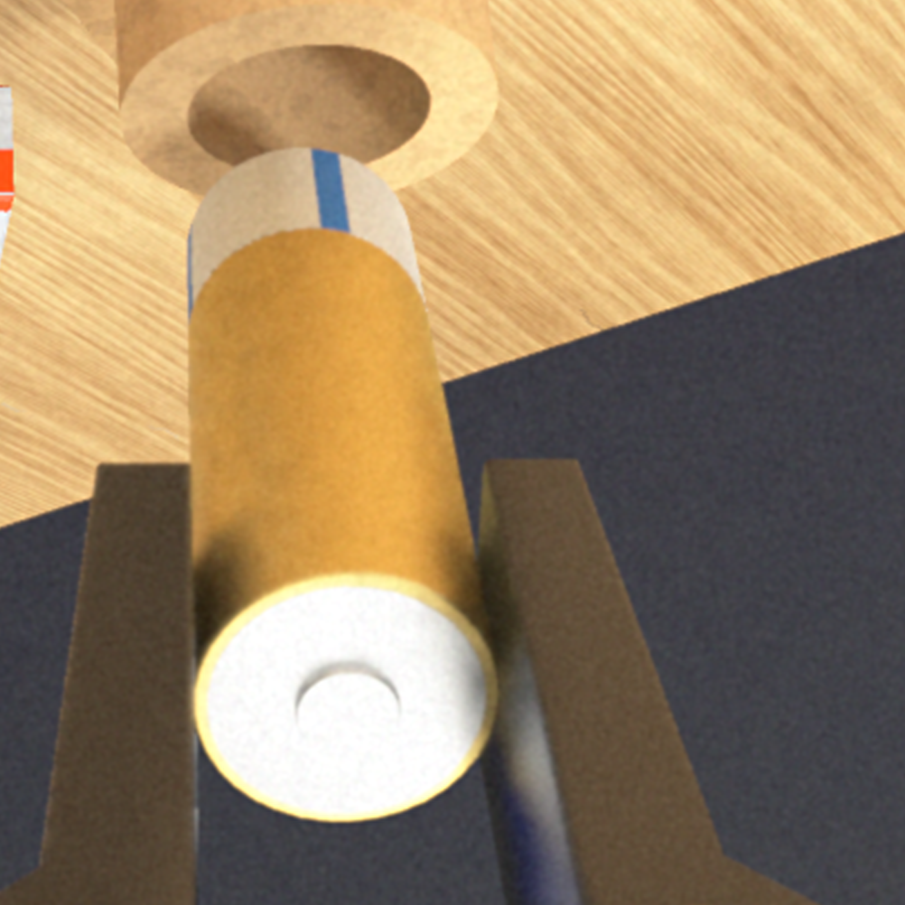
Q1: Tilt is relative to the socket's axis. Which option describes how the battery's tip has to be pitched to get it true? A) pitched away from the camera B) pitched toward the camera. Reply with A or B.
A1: B
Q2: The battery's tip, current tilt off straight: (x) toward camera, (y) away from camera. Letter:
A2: y
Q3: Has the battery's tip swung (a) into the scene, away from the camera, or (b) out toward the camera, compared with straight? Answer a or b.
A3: a
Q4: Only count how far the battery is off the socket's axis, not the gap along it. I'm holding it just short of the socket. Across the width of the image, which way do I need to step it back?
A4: To the right.
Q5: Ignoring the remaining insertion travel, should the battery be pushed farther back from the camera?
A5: No.
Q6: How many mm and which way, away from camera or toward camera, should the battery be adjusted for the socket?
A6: 1.7 mm toward the camera.
